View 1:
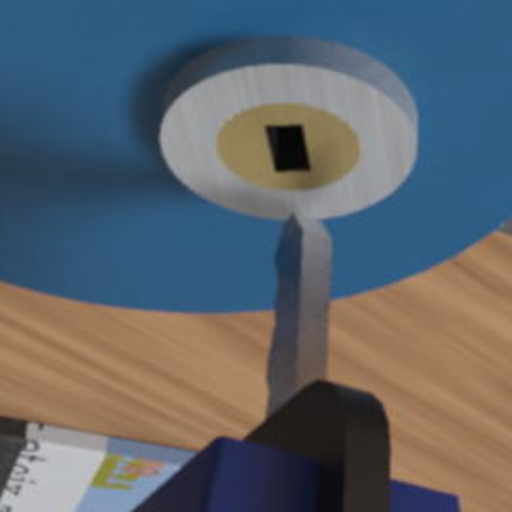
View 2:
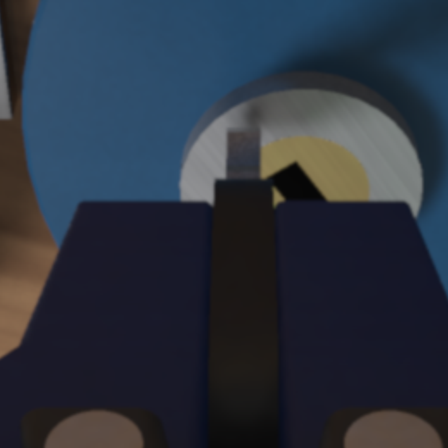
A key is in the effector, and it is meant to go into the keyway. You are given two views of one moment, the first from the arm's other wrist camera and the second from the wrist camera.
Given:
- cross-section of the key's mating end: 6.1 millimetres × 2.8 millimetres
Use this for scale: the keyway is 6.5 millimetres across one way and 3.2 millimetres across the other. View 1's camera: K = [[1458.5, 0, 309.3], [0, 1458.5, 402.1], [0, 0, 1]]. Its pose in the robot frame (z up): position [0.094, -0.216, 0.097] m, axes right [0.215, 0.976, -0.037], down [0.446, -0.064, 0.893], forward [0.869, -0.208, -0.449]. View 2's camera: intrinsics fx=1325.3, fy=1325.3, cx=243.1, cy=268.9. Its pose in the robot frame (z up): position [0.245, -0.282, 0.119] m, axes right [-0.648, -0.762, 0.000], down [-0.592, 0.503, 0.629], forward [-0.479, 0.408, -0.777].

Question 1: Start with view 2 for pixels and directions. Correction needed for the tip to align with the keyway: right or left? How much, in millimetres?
4.8 mm right

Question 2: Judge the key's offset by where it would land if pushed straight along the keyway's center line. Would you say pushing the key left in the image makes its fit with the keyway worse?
Yes

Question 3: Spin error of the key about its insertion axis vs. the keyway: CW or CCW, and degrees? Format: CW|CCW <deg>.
CW 34

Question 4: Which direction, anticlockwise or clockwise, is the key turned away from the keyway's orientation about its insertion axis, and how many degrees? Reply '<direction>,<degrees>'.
clockwise,34

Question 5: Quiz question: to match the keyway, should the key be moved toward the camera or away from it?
Away from it
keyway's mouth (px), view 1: (288, 148)
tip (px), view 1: (302, 222)
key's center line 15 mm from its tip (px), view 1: (295, 373)
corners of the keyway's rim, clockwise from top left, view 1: (264, 125), (302, 123), (311, 170), (274, 172)
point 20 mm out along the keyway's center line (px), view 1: (277, 360)
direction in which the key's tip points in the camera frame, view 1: [0.04, -0.89, 0.45]
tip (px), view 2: (243, 137)
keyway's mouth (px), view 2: (301, 193)
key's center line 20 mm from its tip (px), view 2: (243, 290)
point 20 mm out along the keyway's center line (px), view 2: (309, 346)
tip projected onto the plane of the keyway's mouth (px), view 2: (243, 126)
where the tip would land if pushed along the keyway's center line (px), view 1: (303, 207)

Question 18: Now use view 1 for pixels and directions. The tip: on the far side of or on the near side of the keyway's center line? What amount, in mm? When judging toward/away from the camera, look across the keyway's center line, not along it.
8.5 mm to the far side
